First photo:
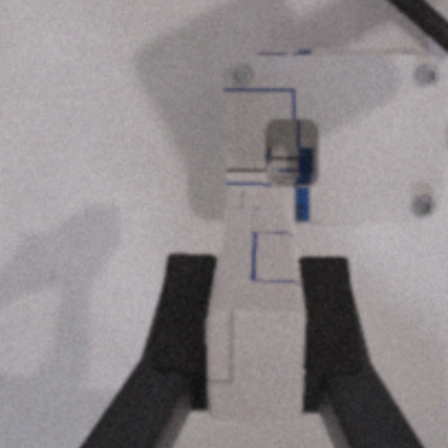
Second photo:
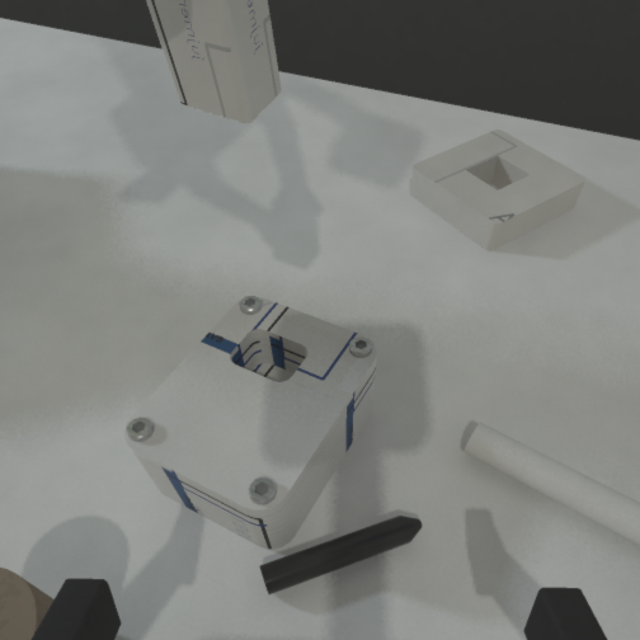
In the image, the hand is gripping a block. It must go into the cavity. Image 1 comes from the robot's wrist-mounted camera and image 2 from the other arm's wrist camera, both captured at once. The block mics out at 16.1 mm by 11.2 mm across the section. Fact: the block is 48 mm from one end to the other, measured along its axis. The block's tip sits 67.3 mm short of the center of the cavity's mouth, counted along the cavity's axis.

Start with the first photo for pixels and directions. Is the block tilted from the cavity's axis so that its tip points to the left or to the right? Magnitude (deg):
8 degrees left

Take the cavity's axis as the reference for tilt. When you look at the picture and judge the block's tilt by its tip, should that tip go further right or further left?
The tip should go further right.

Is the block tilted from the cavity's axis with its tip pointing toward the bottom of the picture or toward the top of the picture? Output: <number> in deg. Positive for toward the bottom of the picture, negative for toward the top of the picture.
1

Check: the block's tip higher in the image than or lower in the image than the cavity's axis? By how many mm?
2 mm higher
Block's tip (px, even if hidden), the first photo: (258, 230)
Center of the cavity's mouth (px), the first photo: (291, 153)
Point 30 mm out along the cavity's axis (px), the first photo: (280, 182)
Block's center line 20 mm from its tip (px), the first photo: (257, 275)
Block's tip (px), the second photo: (231, 97)
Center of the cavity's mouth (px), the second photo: (269, 354)
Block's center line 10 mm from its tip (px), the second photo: (215, 32)
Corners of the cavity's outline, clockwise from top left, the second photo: (254, 325), (312, 348), (285, 385), (224, 360)
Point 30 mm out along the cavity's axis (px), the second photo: (253, 269)
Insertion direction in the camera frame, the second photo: [0.03, 0.53, 0.85]
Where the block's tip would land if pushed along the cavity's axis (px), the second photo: (274, 355)
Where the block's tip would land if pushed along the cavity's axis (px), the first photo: (291, 148)

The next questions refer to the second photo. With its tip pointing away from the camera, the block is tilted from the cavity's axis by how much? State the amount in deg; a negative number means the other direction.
6

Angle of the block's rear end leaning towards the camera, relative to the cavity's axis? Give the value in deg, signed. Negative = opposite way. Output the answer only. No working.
6

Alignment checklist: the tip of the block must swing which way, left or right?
left

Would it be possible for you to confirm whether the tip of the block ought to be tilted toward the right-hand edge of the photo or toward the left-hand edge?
It ought to be tilted toward the left-hand edge.
